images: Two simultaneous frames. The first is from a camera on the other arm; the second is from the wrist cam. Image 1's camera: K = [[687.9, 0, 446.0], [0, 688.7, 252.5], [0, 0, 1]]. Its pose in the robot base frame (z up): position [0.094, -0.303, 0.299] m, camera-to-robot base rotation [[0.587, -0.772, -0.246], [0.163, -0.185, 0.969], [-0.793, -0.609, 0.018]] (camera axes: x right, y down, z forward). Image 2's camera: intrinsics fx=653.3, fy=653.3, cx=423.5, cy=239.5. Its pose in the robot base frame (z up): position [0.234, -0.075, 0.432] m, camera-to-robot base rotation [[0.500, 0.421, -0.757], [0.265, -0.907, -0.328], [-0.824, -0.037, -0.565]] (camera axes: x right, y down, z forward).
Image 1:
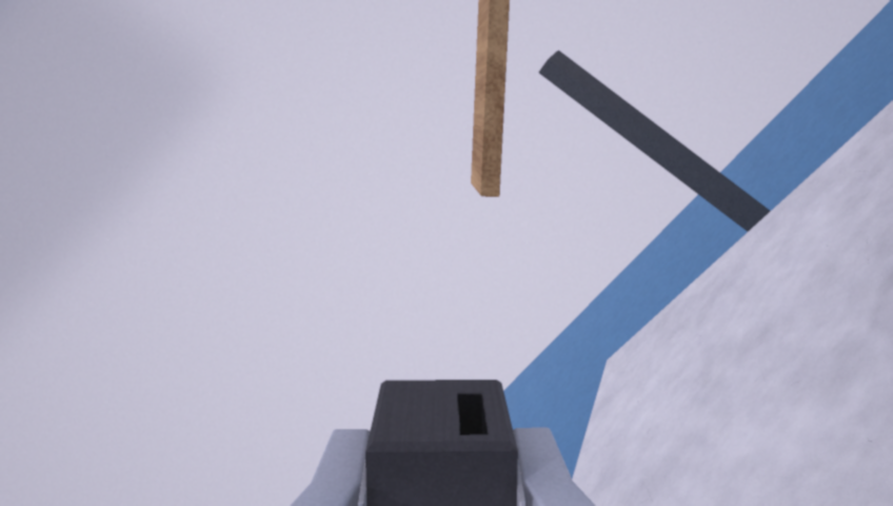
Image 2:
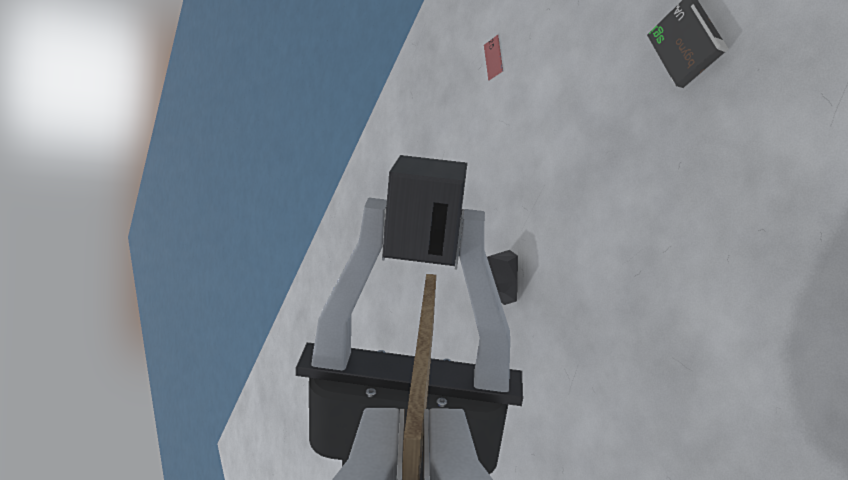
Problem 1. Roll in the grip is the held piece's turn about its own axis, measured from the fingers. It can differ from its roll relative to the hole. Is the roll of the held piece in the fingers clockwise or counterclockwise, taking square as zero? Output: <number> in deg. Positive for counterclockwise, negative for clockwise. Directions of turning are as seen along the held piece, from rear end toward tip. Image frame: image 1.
-2
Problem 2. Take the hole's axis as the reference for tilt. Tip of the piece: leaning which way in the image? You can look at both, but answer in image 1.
Left
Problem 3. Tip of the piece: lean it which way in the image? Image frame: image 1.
Right
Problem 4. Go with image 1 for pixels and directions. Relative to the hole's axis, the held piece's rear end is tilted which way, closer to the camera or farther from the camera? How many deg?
closer, 1°
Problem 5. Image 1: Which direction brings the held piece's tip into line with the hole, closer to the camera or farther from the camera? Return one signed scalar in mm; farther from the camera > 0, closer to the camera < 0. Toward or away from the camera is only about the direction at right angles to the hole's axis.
+9.4
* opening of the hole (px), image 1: (471,412)
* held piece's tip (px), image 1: (484,190)
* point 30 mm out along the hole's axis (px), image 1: (472,282)
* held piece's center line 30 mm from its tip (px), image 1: (491,31)
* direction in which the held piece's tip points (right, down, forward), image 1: [-0.04, 0.98, 0.21]
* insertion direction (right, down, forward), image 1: [0.00, 0.98, 0.19]
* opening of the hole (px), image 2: (438,229)
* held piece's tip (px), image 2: (429,300)
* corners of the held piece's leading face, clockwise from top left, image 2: (426,273), (436,274), (433,327), (423,326)
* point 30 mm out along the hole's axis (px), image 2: (432,254)
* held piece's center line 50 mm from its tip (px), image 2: (421,380)
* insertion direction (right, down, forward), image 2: [0.09, -0.32, 0.94]
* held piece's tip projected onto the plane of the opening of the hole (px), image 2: (440,251)
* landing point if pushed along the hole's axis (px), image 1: (482,430)
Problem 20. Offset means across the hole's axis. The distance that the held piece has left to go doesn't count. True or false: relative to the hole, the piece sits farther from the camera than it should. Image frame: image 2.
True
